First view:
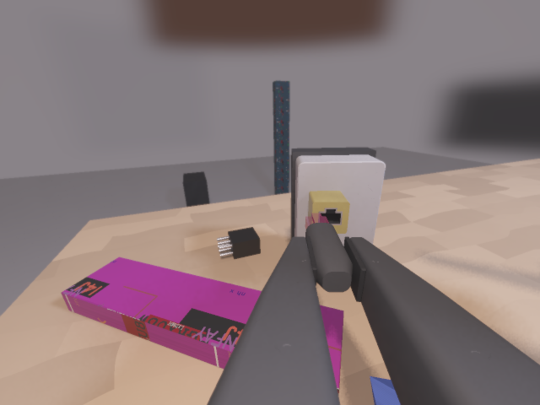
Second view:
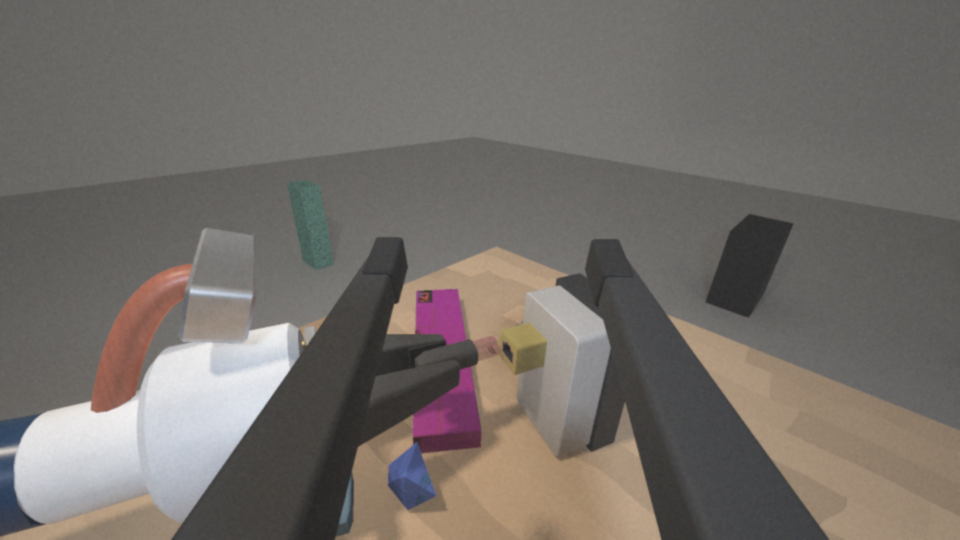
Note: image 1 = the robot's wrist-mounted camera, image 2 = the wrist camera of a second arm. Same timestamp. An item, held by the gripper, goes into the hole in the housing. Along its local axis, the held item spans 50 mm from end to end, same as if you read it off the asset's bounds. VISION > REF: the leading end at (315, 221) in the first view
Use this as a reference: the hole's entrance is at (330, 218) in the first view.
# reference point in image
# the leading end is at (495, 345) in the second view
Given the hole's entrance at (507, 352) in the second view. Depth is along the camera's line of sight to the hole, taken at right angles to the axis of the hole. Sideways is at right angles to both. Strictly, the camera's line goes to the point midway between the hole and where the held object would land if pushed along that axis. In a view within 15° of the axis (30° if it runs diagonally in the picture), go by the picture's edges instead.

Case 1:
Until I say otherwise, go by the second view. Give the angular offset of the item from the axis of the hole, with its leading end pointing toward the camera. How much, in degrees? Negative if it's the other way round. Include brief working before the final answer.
If it were straight, the item would be seen about 68° from end-on
It's seen about 68° from end-on
Its rear end leans 68 - 68 = 0°
Final answer: 0
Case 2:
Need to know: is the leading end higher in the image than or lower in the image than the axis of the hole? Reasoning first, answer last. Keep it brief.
Leading end at (495, 345), hole at (507, 352)
Gap along the axis ≈ 3.9 mm
Pushed straight in, it lands at (500, 343)
Its miss has a component of 10.1 px up in the image
Scale that way ≈ 1.64 px/mm
Offset = 10.1 / 1.64 = 6.2 mm
Final answer: higher
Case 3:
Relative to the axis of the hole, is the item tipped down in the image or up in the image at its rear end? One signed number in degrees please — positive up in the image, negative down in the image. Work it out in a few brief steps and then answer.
Leading end at (495, 345)
20 mm back along its center line: (465, 353)
If it were straight, that would be at (465, 353)
The difference has a component of 0.8 px down in the image
At about 1.68 px/mm, that's 0.8 / 1.68 = 0.5 mm
Its rear end leans asin(0.5 / 20) = 1° that way, so its leading end points up in the image
Final answer: -1
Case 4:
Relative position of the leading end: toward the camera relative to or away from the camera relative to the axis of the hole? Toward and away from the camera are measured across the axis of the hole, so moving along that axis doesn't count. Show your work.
The second view: leading end at (495, 345), hole at (507, 352)
The first view: leading end at (315, 221), hole at (330, 218)
Let g be the gap along the axis, d the offset away from the second view's camera, and s the offset downward in the second view
s ≈ -6.2 mm
In the second view it looks 6.3 mm out along the axis: 0.92 g + 0.39 d + 0.01 s = 6.3
In the first view it looks -8.4 mm across the axis (right is positive): -0.96 d + 0.29 s = -8.4
Solving: g = 4.0 mm, d = 6.9 mm
Final answer: away
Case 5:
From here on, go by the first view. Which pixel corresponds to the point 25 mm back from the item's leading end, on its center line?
(323, 245)
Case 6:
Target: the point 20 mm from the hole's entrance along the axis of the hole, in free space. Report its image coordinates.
(337, 235)
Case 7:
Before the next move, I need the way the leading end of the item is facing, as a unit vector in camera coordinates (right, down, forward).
[0.03, -0.37, 0.93]
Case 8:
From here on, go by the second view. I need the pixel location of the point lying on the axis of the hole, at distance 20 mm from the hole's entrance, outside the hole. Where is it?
(477, 360)
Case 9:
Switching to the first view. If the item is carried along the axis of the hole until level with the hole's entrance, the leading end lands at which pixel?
(314, 218)
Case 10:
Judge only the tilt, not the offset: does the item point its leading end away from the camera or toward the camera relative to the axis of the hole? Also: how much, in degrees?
1° toward
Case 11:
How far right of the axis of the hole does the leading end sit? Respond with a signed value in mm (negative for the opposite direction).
-8.6
